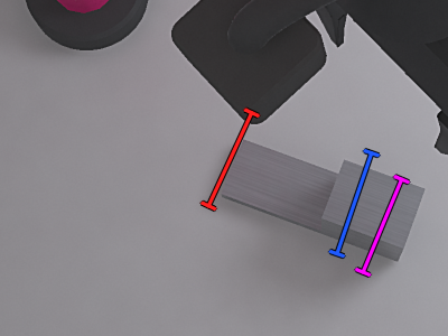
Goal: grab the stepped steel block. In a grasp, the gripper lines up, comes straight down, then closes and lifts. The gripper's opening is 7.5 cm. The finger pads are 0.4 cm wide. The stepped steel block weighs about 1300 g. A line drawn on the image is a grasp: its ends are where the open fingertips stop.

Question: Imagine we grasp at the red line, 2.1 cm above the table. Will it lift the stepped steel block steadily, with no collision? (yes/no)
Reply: no
